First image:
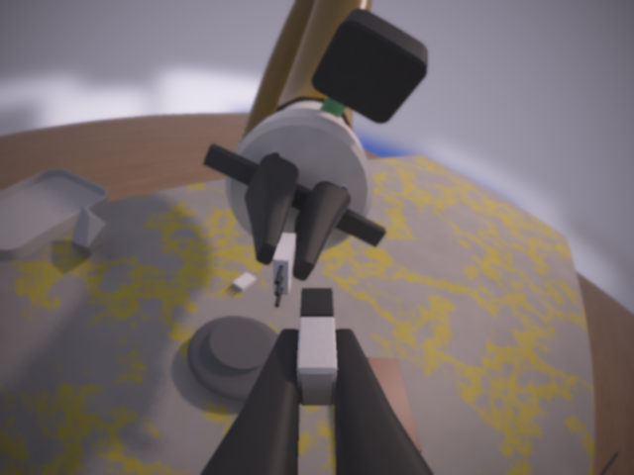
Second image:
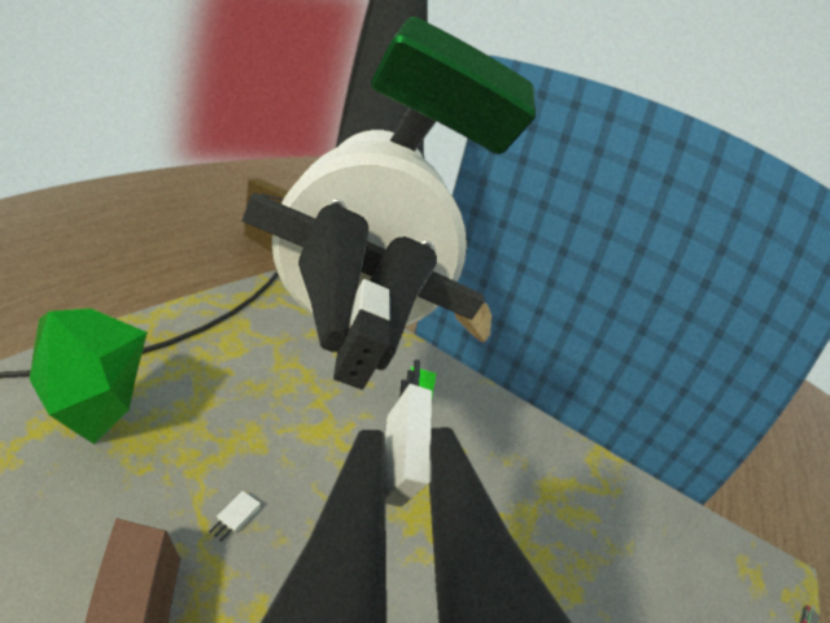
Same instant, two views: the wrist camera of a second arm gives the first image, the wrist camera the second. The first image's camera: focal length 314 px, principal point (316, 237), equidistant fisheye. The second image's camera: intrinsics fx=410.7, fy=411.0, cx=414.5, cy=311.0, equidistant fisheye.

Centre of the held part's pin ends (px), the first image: (276, 294)
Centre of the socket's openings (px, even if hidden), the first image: (316, 308)
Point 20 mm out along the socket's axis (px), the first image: (316, 263)
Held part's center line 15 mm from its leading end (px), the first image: (283, 267)
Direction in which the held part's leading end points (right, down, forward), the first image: [-0.02, 0.37, -0.93]
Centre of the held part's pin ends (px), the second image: (410, 371)
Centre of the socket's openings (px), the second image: (360, 363)
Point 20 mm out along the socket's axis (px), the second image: (355, 432)
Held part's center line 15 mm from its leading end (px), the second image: (407, 428)
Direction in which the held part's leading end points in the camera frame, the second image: [0.03, -0.62, 0.78]
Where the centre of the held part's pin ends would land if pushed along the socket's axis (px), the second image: (410, 368)
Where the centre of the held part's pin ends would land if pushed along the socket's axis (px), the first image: (276, 297)
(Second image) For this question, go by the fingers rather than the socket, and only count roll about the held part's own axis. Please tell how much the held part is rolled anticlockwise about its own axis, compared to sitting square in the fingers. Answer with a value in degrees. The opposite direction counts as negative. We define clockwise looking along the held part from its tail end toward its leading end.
-24.5
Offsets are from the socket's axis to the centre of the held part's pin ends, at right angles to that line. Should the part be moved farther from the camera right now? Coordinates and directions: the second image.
No
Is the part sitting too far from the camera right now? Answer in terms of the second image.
Yes
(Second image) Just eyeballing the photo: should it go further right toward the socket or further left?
It should go further left.
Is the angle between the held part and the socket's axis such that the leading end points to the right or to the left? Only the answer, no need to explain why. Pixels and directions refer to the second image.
Right
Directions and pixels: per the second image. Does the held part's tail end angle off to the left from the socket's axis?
Yes
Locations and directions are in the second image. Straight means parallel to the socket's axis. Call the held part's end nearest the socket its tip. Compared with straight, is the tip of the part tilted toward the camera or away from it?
The tip is tilted 7.4° toward the camera.
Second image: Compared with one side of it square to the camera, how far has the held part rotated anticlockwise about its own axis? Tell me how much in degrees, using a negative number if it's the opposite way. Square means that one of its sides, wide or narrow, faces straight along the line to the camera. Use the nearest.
-21.8
